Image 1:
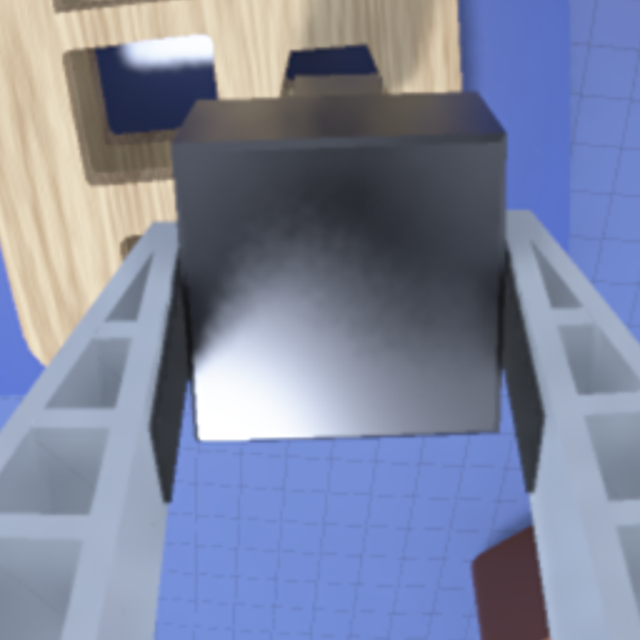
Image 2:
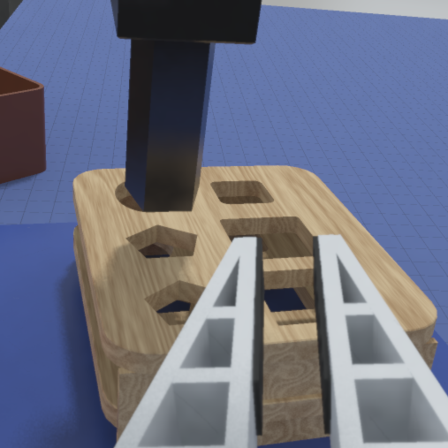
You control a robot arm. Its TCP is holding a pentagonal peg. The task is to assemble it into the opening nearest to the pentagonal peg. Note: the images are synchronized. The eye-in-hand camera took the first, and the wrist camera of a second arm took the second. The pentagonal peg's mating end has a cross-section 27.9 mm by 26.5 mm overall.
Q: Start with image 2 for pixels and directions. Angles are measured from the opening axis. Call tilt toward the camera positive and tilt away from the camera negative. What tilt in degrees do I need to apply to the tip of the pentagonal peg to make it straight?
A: +10.0°
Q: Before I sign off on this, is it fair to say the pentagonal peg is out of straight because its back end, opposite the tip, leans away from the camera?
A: No
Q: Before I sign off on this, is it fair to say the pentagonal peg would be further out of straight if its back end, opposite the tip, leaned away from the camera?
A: No
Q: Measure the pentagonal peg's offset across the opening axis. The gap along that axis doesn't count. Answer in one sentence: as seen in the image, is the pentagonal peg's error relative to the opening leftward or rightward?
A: Its error is leftward.
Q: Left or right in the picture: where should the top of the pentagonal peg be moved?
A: Left
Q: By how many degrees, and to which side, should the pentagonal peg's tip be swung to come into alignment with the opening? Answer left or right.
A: 1.5 degrees, right
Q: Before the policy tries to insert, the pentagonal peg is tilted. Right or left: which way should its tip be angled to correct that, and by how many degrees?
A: Right, 1.5 degrees
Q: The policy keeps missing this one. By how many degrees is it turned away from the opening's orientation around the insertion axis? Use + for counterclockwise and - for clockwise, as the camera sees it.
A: -3.1°
